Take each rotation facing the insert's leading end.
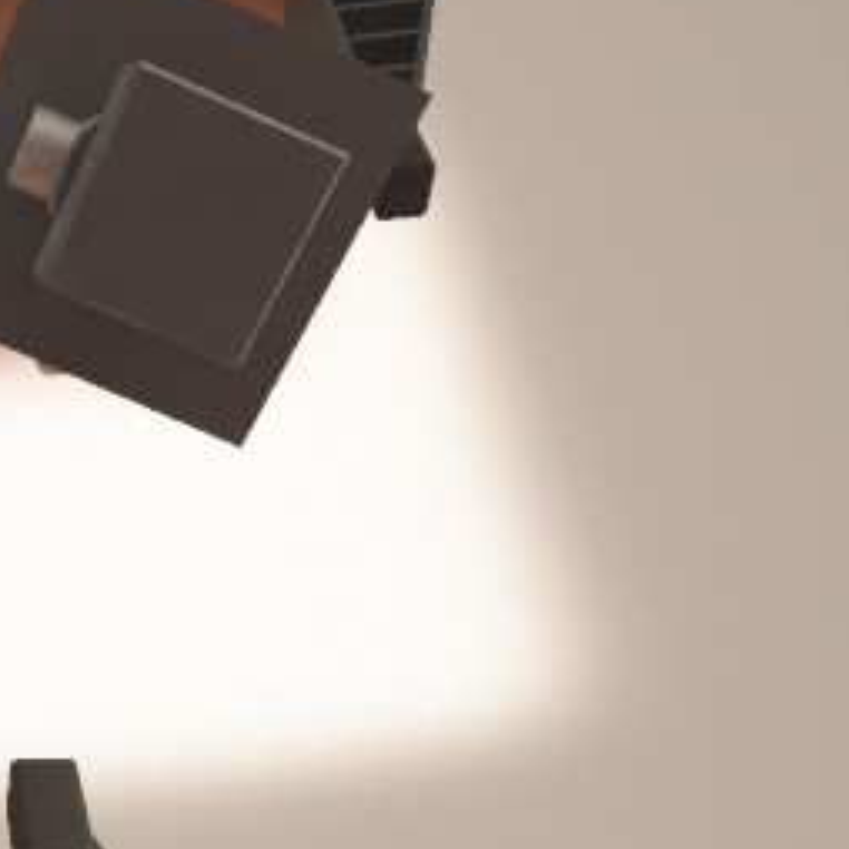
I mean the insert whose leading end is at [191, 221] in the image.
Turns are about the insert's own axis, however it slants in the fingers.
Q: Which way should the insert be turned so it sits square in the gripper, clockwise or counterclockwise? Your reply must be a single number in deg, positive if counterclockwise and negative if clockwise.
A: +28.3
